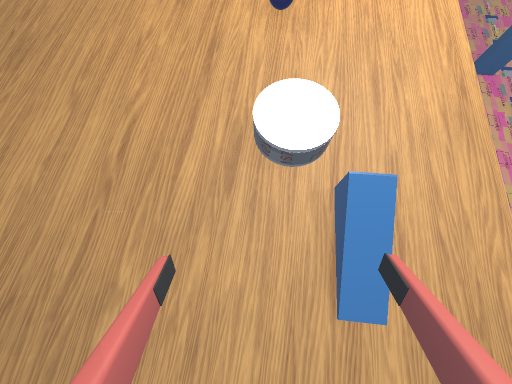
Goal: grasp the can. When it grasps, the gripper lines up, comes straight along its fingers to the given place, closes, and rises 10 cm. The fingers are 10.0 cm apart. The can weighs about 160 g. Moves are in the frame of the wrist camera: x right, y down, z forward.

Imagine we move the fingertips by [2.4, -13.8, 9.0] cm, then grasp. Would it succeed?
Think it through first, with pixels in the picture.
Open fingertips: [237, 78] and [349, 74]
Their height above the table: 6.0 cm
Way in: clear.
Between the pads: nothing. They close 2.7 cm to the side of it.
Answer: No.
